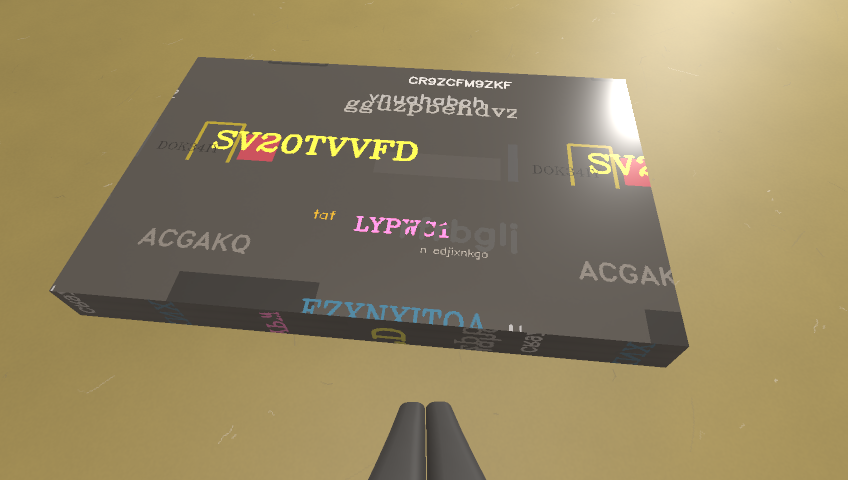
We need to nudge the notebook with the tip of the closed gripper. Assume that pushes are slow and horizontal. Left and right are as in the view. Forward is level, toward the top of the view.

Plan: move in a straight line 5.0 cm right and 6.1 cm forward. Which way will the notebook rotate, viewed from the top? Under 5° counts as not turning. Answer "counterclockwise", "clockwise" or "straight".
counterclockwise

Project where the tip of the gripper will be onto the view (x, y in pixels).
[594, 202]

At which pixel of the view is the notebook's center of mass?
[387, 182]
